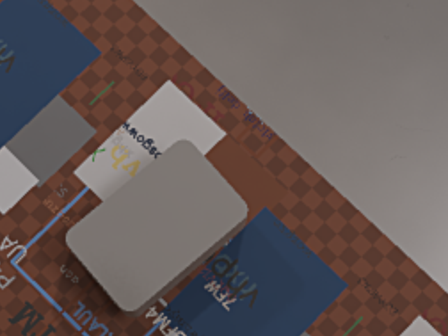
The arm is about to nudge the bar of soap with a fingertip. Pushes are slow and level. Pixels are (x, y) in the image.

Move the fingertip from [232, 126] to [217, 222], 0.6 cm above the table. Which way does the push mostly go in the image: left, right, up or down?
down

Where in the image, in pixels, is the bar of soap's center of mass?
[158, 228]

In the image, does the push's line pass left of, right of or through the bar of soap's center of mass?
Right of it

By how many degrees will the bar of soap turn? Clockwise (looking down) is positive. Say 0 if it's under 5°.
24
